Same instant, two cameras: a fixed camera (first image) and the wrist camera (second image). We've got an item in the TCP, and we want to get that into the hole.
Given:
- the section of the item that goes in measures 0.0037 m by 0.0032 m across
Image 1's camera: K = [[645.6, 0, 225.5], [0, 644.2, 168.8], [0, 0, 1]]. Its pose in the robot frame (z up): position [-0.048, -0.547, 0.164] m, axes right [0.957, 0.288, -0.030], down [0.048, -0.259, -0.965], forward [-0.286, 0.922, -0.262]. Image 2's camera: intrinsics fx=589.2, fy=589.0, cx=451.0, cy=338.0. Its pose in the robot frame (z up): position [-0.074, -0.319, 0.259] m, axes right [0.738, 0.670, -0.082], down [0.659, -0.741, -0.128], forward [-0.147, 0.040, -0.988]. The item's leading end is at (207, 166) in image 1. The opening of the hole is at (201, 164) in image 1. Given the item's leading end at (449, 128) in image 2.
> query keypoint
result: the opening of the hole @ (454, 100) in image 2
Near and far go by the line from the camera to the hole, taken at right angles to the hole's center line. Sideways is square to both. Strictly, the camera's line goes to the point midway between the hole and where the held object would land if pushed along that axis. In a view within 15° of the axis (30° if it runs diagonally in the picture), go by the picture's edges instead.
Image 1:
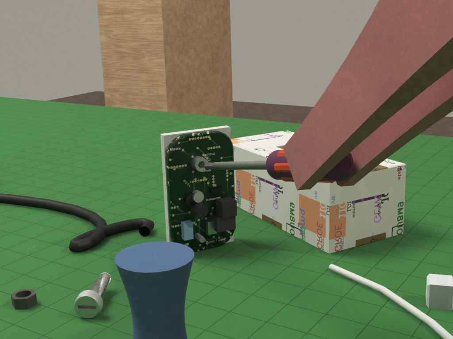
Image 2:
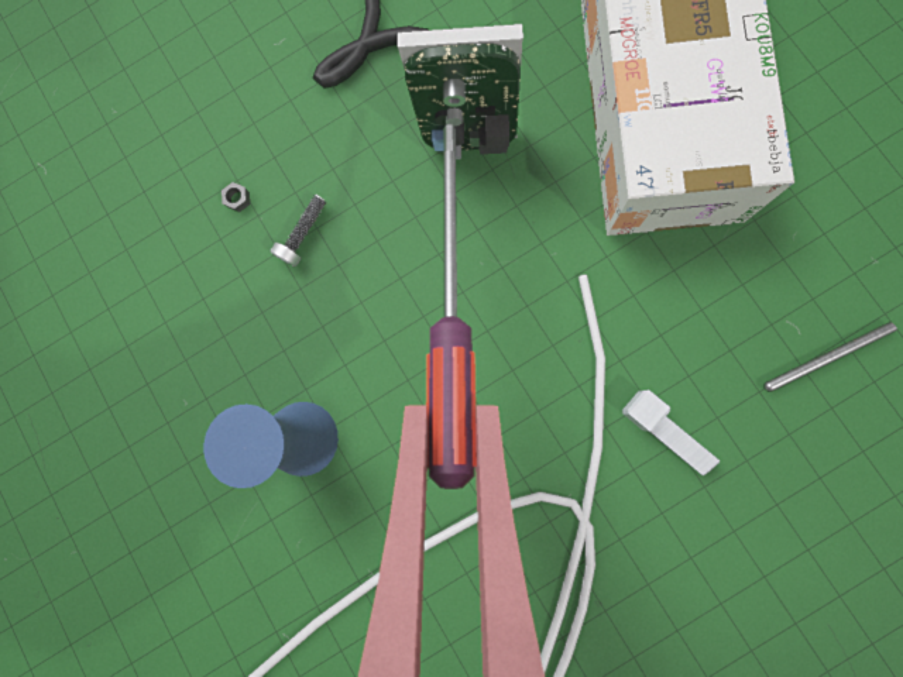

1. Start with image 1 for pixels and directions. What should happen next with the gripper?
Swing the item's back end 11 degrees down in the image and 7 degrees away from the camera, pivoting on its tip. Roll it 5 degrees counterclockwise, as seen from its back end. Move the item 0.6 mm down in the image and 2.3 mm away from the camera. Then guide it straight in.
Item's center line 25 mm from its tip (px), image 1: (229, 165)
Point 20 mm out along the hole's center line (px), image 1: (219, 173)
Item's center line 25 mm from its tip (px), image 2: (449, 195)
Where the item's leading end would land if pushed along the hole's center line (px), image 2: (448, 98)
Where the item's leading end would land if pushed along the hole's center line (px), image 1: (198, 161)
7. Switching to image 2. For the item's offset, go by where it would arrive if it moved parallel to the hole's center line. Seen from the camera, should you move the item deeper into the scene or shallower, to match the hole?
Deeper
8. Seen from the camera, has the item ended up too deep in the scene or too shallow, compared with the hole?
Too shallow
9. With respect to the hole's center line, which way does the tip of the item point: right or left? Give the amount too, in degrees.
0 degrees
